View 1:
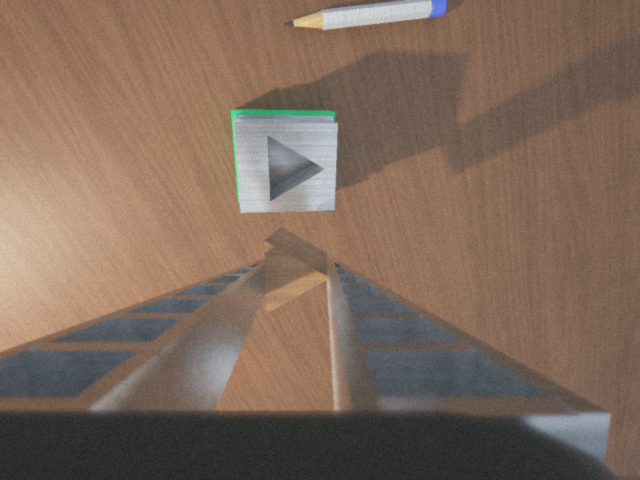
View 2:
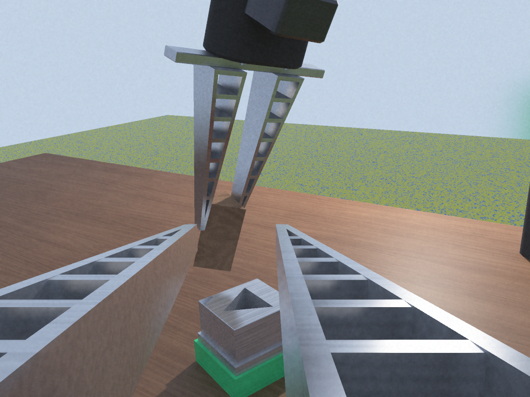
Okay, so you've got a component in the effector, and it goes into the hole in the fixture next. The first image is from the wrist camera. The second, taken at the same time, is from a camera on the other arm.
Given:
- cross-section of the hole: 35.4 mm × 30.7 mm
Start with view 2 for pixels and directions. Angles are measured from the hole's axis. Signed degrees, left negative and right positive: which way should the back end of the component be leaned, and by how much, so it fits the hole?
-14.6°
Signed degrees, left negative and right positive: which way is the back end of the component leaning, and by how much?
+14.6°
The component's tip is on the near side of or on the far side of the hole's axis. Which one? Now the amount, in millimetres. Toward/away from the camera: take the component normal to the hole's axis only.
Far side, 34.6 mm
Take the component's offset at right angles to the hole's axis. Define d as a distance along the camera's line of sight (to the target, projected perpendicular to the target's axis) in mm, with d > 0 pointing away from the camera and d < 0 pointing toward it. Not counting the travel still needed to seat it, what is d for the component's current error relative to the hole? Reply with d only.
34.6
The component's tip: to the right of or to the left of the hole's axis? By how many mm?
Left, 24.3 mm
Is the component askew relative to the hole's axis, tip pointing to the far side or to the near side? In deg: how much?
Far side, 9.0°
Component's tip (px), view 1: (296, 252)
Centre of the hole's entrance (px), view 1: (287, 169)
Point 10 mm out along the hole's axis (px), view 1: (288, 173)
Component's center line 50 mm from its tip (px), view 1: (287, 274)
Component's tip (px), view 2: (211, 262)
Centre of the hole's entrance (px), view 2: (246, 301)
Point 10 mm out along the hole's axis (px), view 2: (246, 289)
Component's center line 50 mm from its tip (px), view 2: (224, 207)
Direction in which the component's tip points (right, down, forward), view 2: [-0.24, 0.88, 0.42]
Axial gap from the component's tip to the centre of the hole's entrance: 16.1 mm
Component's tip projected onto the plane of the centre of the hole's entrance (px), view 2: (213, 281)
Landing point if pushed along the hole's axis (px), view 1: (294, 241)
